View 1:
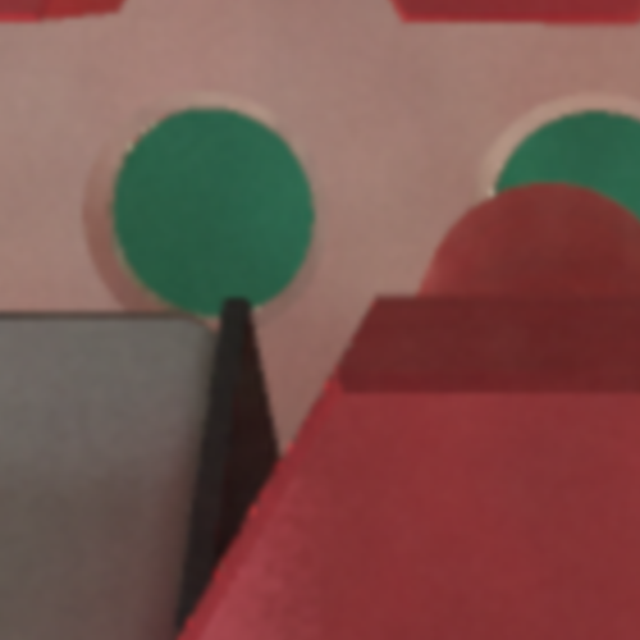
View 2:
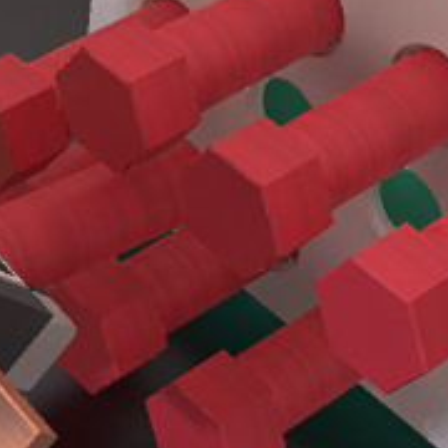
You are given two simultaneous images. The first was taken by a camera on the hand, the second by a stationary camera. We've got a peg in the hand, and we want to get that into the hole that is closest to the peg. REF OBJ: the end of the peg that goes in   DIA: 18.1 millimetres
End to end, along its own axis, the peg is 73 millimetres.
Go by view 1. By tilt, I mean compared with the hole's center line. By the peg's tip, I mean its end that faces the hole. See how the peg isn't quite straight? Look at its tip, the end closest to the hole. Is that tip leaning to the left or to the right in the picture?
Left
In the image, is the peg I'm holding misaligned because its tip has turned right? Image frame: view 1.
No
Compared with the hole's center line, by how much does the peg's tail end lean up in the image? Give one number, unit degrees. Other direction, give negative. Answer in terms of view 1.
0.7
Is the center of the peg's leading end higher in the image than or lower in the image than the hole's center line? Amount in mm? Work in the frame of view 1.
1.9 mm lower
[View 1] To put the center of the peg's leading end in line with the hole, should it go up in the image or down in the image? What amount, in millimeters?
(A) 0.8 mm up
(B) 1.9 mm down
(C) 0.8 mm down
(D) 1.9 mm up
D
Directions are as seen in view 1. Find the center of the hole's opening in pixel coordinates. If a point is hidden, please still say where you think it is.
(596, 221)
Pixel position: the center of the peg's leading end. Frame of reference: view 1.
(548, 310)
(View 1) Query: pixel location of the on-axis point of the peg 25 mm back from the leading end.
(548, 392)
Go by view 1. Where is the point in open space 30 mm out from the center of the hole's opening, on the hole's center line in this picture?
(562, 285)
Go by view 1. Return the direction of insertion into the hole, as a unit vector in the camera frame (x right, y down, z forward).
[0.10, -0.03, 0.99]
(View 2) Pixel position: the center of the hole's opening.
(283, 122)
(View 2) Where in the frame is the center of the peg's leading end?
(186, 174)
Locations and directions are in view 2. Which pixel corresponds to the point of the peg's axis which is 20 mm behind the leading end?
(106, 209)
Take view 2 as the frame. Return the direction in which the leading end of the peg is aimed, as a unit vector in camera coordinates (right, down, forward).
[0.80, -0.34, 0.49]
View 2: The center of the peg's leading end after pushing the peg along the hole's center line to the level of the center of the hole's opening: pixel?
(287, 117)
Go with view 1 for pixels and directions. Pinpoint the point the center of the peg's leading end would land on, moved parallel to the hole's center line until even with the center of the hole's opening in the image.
(584, 243)
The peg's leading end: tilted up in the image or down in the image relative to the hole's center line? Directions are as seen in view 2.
Down
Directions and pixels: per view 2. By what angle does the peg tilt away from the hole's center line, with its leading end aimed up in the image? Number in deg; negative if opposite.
-4.4
